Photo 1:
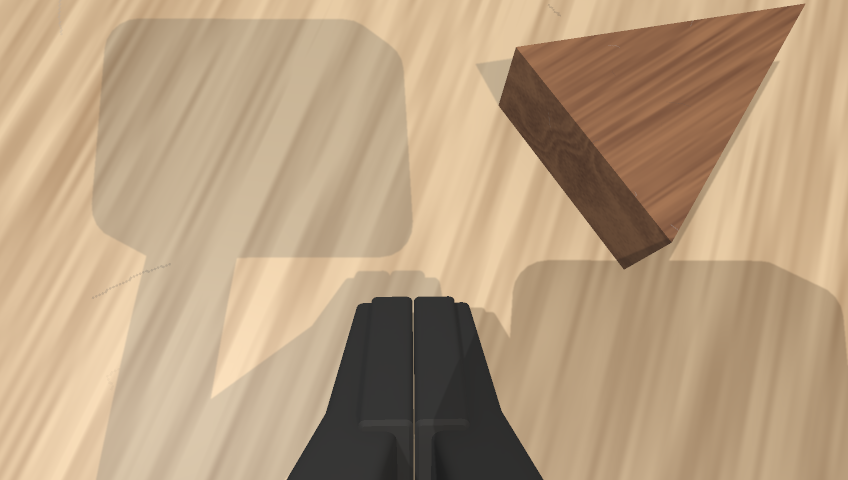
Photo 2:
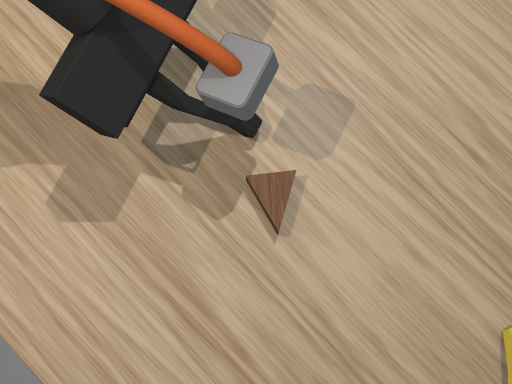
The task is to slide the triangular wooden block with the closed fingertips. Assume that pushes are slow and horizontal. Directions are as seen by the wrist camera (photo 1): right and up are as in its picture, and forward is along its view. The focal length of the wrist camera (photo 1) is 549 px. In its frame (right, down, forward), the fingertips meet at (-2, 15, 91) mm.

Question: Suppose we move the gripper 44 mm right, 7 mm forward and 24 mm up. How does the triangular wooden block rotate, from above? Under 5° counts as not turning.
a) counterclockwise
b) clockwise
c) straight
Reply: a

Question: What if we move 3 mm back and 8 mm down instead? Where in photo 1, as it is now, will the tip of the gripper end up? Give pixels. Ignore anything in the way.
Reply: (412, 386)

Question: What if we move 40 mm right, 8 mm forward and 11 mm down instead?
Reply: (632, 386)

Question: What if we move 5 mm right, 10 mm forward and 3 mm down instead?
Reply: (443, 339)
